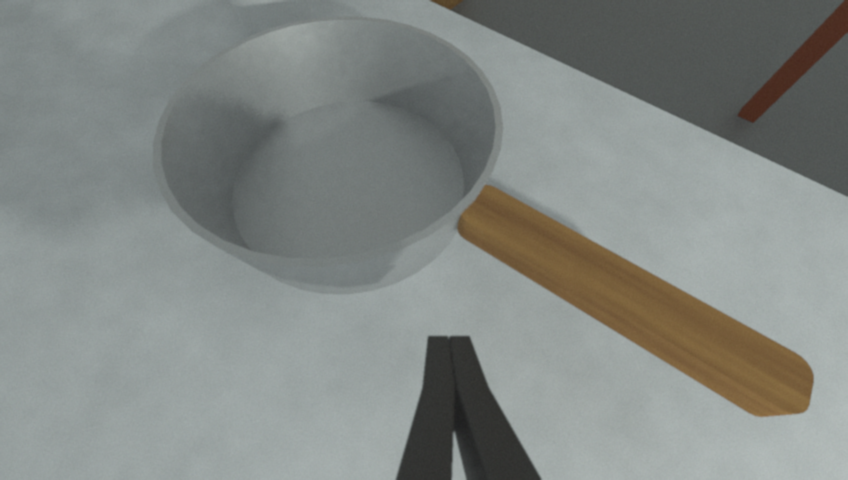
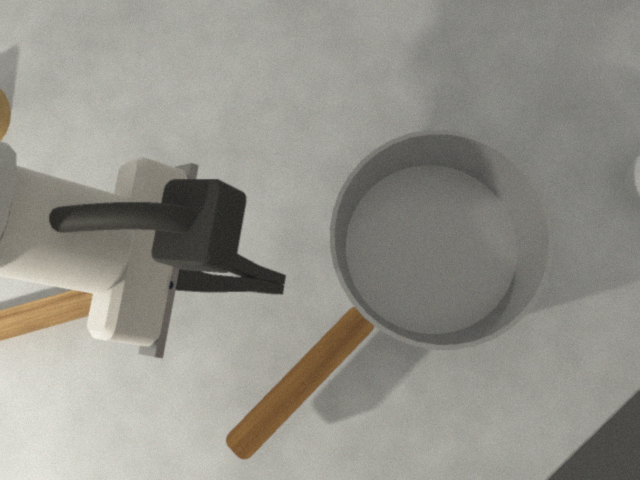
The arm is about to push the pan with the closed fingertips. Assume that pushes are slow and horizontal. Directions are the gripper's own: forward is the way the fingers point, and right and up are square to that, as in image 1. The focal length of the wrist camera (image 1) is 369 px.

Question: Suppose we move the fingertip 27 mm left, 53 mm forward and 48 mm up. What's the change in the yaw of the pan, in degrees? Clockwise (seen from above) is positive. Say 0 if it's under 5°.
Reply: 0

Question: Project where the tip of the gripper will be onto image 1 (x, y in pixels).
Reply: (379, 186)

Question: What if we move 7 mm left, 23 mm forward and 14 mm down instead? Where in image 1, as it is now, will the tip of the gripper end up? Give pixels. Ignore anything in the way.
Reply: (426, 350)

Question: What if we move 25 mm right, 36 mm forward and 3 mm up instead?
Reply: (500, 298)

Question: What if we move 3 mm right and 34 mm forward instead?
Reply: (449, 307)

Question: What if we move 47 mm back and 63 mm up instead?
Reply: (481, 202)

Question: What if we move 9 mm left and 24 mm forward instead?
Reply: (420, 320)

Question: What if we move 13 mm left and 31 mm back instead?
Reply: (408, 430)

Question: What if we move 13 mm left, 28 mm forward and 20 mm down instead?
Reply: (412, 357)

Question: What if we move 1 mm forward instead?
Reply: (448, 355)
